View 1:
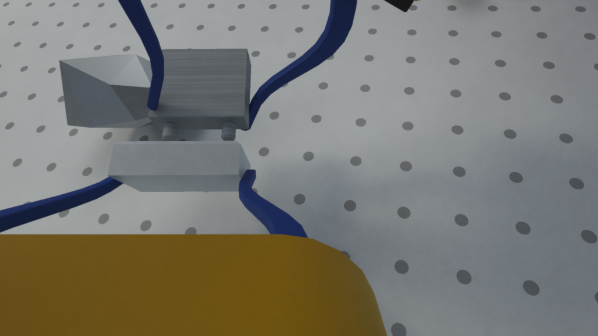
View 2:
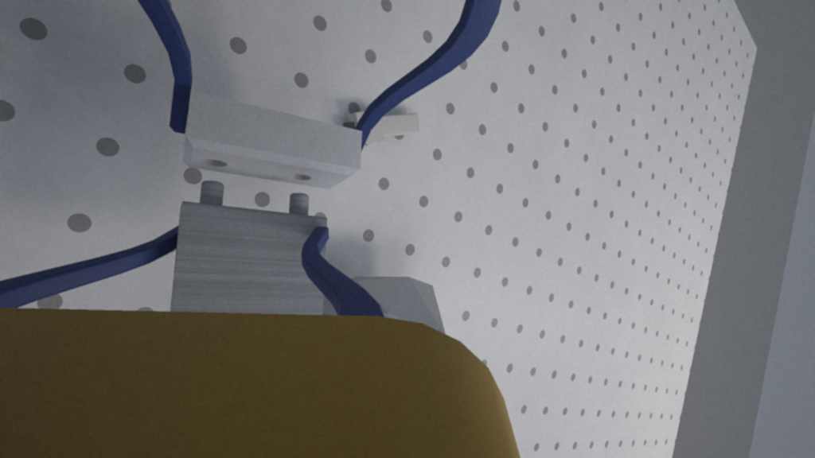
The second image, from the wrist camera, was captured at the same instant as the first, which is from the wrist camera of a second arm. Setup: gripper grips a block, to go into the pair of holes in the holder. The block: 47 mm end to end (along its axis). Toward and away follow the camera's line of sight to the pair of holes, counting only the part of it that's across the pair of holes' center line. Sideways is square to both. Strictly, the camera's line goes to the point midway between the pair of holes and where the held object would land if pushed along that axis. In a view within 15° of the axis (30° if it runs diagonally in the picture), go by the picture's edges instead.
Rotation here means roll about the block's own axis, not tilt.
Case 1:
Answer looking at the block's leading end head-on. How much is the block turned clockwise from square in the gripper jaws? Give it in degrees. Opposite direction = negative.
-30
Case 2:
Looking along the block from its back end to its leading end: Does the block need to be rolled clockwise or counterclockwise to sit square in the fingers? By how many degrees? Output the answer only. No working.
counterclockwise, 30 degrees
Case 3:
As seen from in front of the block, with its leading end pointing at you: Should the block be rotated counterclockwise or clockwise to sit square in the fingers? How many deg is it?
clockwise, 30 degrees
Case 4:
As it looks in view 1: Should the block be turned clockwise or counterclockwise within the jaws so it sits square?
clockwise
